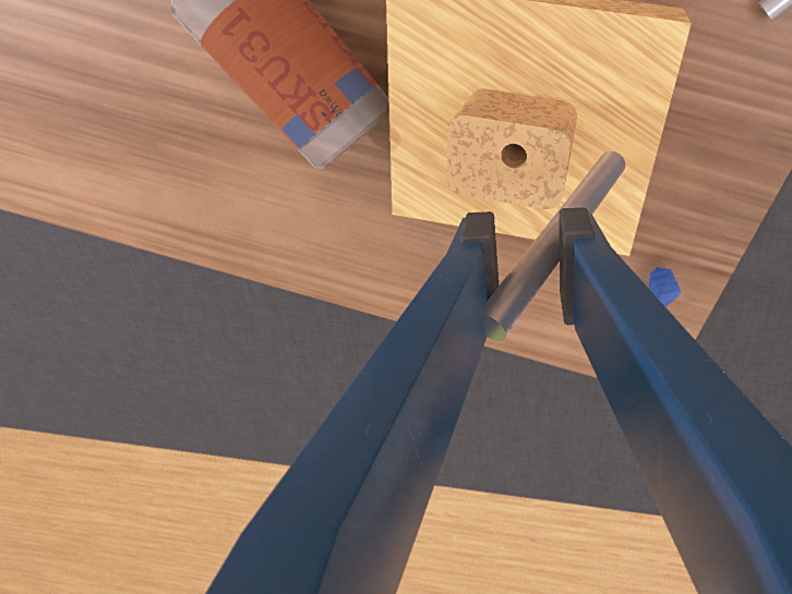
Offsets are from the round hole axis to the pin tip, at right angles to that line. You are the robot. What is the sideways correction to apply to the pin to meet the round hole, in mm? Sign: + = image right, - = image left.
-31.2 mm
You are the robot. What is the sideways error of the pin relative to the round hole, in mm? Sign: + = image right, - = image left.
+31.2 mm
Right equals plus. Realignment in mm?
-31.2 mm
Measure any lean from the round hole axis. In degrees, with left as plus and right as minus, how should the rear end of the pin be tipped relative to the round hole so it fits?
-18°
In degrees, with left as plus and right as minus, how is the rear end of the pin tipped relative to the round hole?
+18°
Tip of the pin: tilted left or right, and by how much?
Right by 18°
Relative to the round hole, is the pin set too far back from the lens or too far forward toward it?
Too far forward toward the lens, 7.8 mm.
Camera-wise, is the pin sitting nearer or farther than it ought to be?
nearer
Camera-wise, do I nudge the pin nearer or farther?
farther
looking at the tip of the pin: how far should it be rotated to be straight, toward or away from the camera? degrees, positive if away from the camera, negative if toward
+14°
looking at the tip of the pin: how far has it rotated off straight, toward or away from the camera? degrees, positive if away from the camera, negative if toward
-14°
